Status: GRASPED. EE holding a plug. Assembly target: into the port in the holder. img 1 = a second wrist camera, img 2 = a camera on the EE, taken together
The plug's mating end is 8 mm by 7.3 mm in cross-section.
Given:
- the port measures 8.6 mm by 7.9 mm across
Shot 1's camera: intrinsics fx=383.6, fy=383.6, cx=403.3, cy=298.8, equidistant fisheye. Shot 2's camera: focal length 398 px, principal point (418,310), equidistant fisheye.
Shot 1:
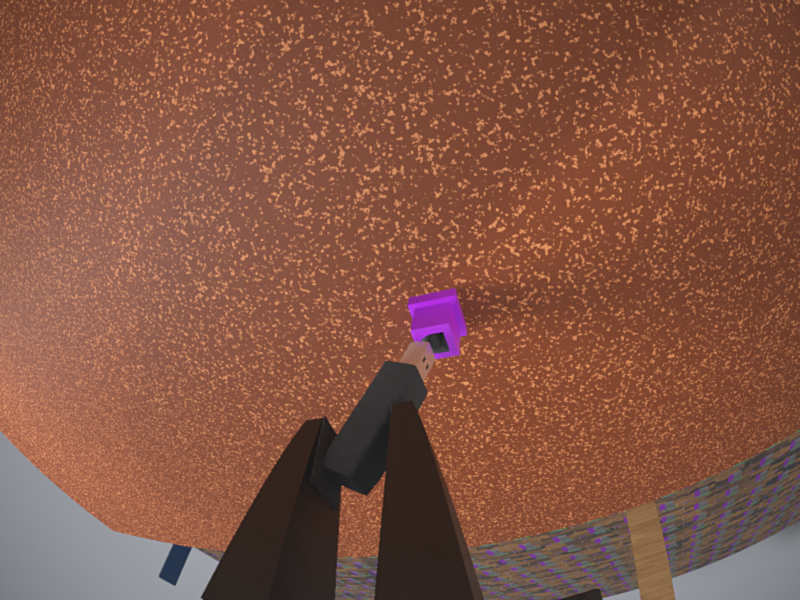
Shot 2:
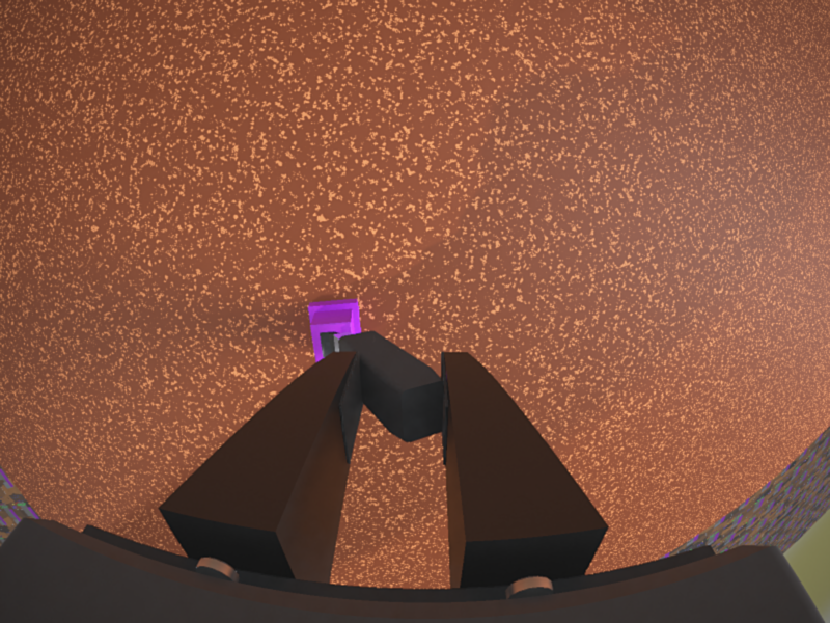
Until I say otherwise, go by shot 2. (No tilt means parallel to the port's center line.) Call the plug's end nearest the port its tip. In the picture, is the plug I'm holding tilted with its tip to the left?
Yes
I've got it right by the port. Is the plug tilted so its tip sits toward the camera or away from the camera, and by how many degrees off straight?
Tip away from the camera, 9°
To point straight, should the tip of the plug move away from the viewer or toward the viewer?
toward
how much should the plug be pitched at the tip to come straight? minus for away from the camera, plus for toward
+9°
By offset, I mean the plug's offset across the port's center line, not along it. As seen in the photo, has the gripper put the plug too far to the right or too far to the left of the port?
It has put it too far to the right.
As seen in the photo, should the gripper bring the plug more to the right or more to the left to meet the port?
It should bring it more to the left.
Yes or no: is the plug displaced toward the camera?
Yes
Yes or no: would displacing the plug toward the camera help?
No
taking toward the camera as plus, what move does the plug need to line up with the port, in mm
-1.1 mm
